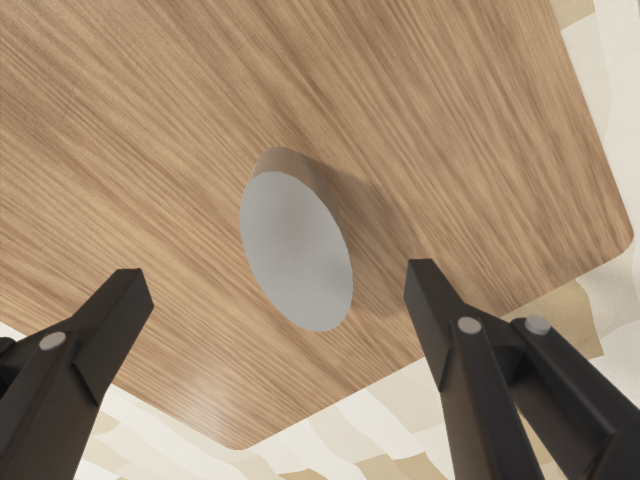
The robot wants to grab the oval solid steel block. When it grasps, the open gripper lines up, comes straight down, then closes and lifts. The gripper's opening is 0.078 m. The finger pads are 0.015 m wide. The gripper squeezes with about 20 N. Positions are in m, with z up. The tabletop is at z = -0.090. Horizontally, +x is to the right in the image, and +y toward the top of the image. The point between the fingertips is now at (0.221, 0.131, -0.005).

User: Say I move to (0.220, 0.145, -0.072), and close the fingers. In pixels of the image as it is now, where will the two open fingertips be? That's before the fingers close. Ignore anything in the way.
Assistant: (197, 169) and (371, 165)

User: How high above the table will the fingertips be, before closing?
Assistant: 0.018 m

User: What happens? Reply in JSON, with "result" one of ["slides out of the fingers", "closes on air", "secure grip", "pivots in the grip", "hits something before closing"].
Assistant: {"result": "slides out of the fingers"}
